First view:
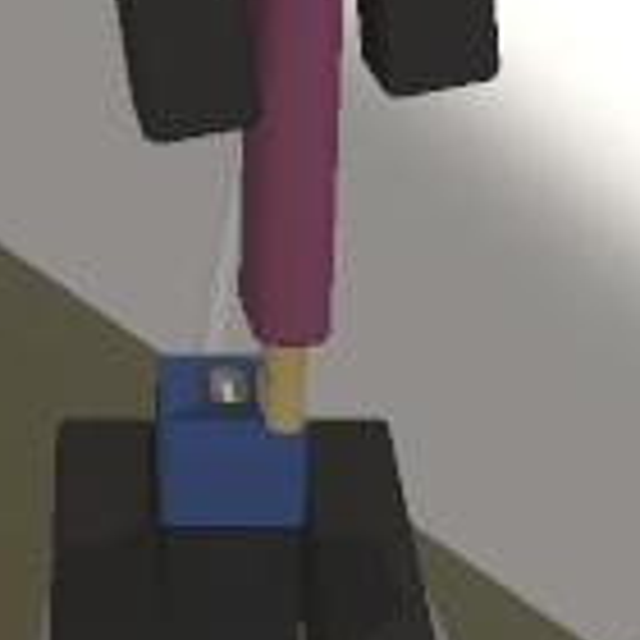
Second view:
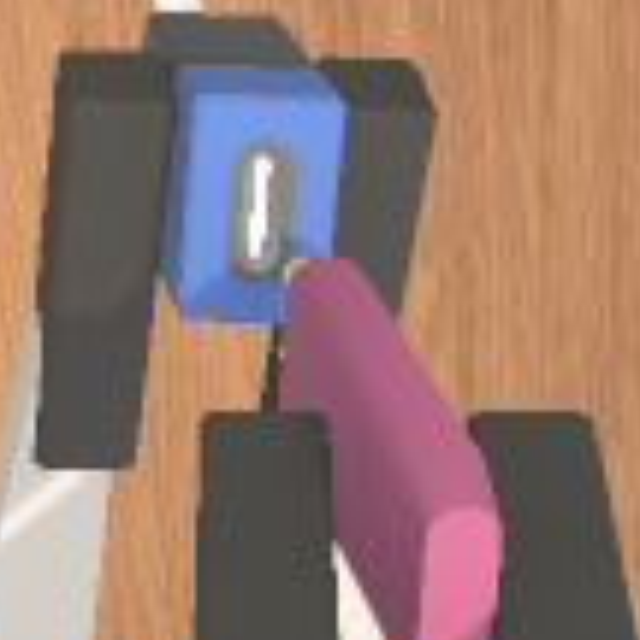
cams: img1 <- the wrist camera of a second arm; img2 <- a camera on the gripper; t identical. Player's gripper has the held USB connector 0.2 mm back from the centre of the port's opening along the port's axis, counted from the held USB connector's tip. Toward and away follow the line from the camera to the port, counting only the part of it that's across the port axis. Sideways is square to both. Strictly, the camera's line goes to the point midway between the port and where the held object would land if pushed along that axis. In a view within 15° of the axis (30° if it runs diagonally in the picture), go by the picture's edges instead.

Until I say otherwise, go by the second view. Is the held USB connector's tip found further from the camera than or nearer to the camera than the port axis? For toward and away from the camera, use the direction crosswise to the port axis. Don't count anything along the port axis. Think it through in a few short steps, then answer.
The second view: tip at [299, 312], port at [261, 212]
The first view: tip at [280, 414], port at [228, 385]
Let g be the gap along the axis, d the offset away from the second view's camera, and s the offset to the right in the second view
s ≈ -1.2 mm
In the second view it looks 7.2 mm out along the axis: 0.36 g + 0.93 d + 0.01 s = 7.2
In the first view it looks -2.0 mm out along the axis: 0.95 g - 0.25 d + 0.19 s = -2.0
Solving: g = 0.2 mm, d = 7.7 mm
Answer: further

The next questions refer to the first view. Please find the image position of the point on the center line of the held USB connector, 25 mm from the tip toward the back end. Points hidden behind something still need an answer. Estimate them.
[290, 61]

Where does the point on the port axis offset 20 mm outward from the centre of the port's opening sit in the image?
[234, 117]

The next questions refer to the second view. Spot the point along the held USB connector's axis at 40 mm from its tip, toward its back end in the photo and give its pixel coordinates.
[441, 565]

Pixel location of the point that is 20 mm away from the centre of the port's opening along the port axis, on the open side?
[321, 315]

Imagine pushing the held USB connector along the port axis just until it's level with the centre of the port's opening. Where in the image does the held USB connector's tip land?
[298, 311]

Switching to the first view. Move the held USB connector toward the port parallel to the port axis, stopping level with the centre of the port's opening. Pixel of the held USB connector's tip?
[279, 416]

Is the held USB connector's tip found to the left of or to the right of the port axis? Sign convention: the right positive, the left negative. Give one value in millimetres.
3.7

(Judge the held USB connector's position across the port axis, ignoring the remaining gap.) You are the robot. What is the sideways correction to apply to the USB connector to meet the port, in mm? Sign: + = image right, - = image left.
-3.7 mm
